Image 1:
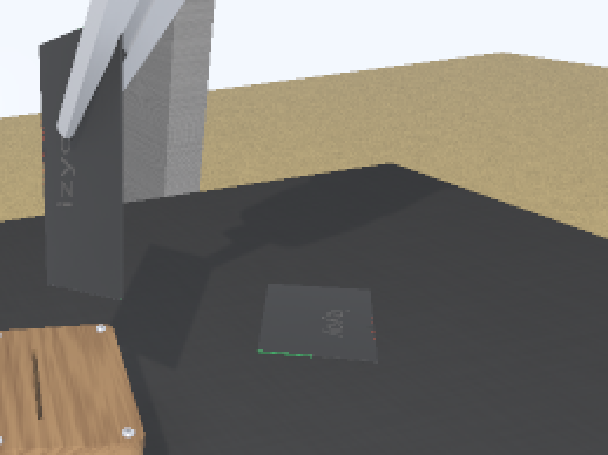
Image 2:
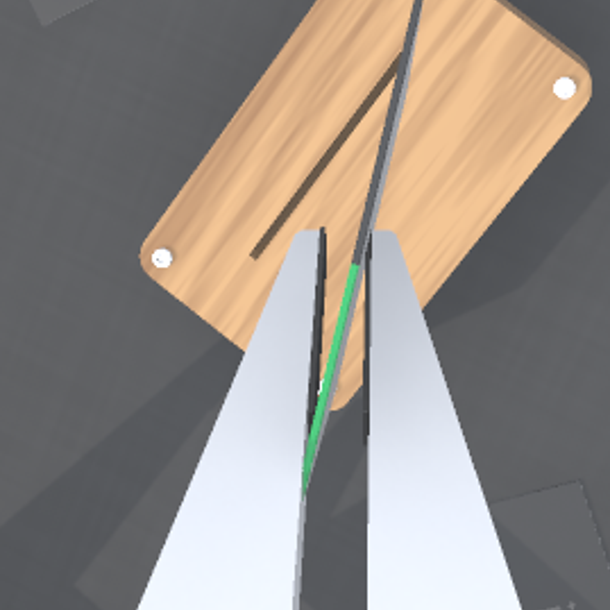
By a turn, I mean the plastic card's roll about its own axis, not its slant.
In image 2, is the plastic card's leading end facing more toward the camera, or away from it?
away
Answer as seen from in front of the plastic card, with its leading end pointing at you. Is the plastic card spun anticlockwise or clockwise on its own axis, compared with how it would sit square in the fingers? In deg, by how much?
anticlockwise, 13 degrees
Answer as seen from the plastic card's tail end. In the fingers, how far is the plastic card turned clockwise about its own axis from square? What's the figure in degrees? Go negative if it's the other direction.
13
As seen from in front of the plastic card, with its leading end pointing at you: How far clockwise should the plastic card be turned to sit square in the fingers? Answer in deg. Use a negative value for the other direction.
13
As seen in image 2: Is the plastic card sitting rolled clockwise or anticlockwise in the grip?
clockwise
